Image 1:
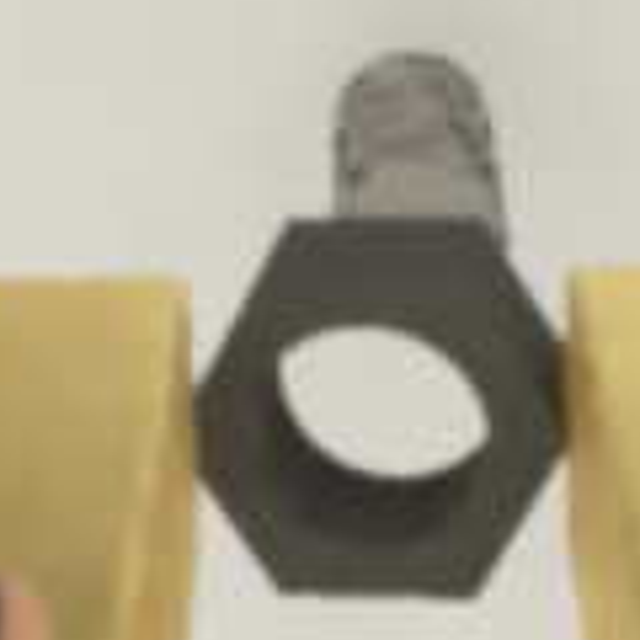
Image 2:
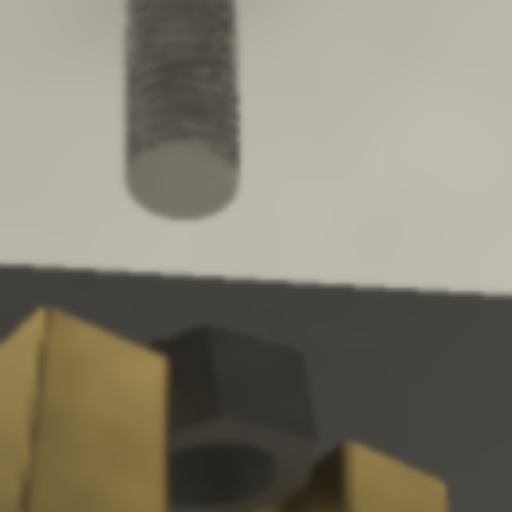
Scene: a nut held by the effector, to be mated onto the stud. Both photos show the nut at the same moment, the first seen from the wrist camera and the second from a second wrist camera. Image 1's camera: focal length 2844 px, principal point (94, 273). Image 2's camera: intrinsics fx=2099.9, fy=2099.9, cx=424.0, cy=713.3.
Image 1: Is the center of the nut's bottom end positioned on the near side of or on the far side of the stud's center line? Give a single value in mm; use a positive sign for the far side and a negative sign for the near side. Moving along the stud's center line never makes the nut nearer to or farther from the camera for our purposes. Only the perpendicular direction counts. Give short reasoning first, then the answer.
Image 1: leading end at (392, 371), stud at (419, 246)
Image 2: leading end at (197, 383), stud at (182, 185)
Let g be the gap along the axis, d the offset away from image 1's camera, and s the offset to the right in image 1
s ≈ -1.3 mm
In image 1 it looks 4.7 mm out along the axis: 0.34 g + 0.94 d + 0.02 s = 4.7
In image 2 it looks 12.4 mm out along the axis: 0.75 g - 0.54 d - 0.37 s = 12.4
Solving: g = 15.5 mm, d = -0.6 mm
Answer: -0.6
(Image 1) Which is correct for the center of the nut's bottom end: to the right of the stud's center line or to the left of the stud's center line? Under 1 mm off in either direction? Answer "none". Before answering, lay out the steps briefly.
Leading end at (392, 371), stud at (419, 246)
Gap along the axis ≈ 15.4 mm
Pushed straight on, it lands at (388, 237)
Its miss has a component of 31.0 px left
Scale that way ≈ 23.09 px/mm
Offset = 31.0 / 23.09 = 1.3 mm
Answer: Left
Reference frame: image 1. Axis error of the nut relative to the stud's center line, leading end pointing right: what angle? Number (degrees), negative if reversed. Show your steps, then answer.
Leading end at (392, 371)
10 mm back along its center line: (354, 476)
If it were straight, that would be at (396, 478)
The difference has a component of 42.1 px left
At about 28.5 px/mm, that's 42.1 / 28.5 = 1.5 mm
Its tail end leans asin(1.5 / 10) = 9° that way, so its leading end points right
Answer: +9
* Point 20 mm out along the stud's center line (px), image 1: (431, 427)
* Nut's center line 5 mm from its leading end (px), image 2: (207, 451)
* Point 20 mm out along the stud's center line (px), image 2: (185, 431)
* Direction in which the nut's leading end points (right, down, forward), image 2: [-0.17, -0.92, 0.35]
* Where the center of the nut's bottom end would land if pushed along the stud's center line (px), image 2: (195, 197)
